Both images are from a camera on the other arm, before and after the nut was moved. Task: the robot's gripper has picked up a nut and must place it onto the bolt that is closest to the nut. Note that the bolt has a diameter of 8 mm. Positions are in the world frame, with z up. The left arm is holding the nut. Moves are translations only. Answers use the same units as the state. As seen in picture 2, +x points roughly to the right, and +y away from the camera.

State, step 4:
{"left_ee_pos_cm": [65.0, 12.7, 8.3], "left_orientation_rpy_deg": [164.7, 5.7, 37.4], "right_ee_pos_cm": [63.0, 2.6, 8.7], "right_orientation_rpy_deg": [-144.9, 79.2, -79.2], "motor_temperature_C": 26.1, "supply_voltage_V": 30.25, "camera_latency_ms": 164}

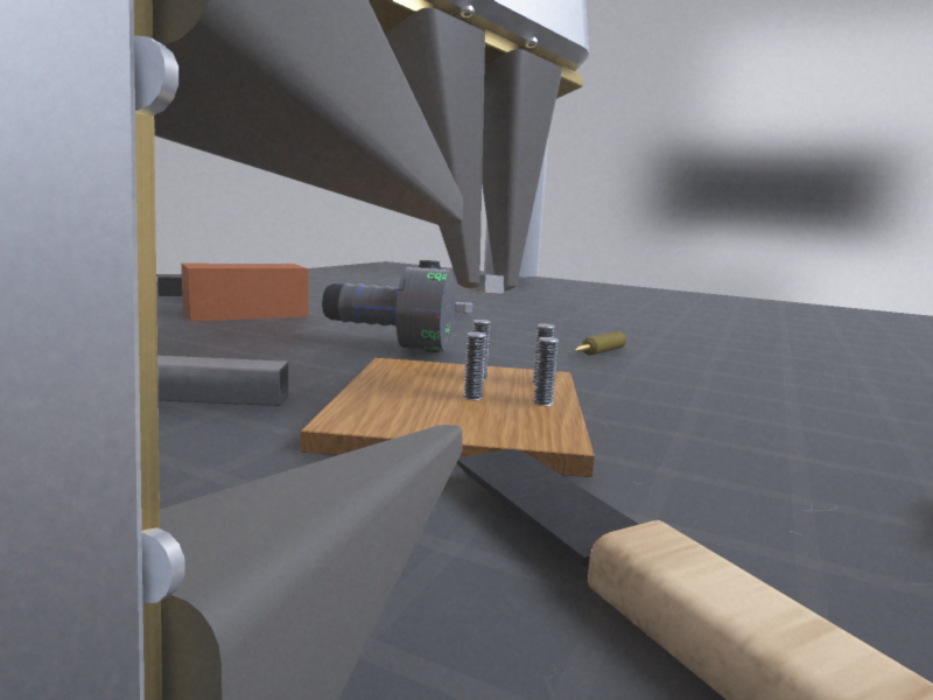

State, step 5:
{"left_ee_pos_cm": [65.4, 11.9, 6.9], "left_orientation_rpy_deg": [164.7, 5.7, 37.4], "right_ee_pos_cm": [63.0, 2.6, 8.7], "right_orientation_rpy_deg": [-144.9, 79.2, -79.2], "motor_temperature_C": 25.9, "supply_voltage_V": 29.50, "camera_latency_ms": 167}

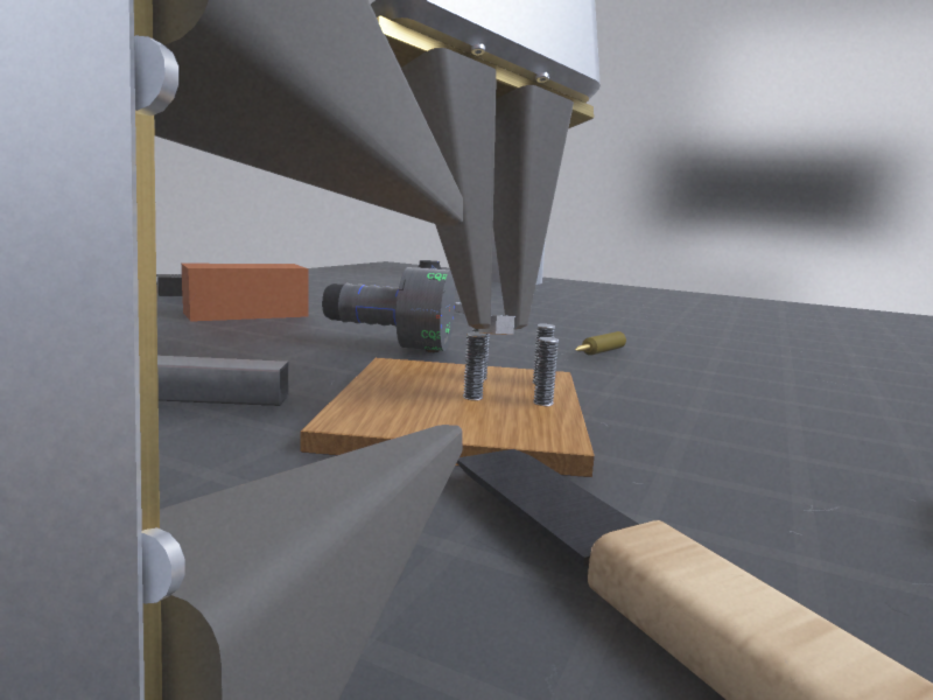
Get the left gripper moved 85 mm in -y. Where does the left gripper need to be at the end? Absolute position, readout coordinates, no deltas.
[65.4, 3.4, 6.9]
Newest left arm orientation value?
[164.7, 5.7, 37.4]
